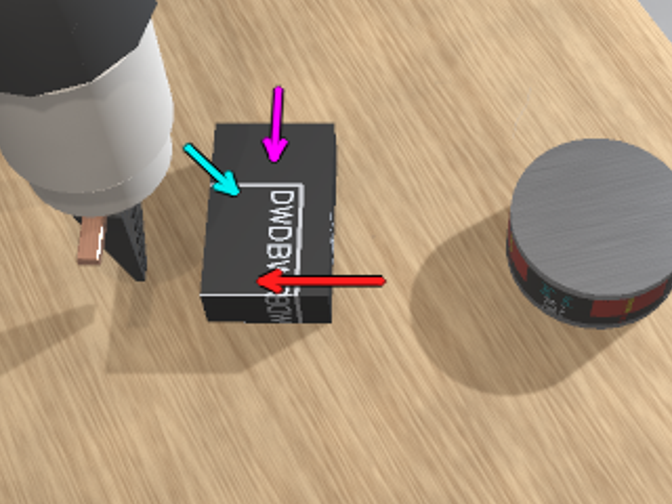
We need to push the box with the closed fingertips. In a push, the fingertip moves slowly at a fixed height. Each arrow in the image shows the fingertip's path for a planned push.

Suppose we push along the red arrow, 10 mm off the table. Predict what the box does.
It slides, and turns clockwise by about 30° (seen from above).
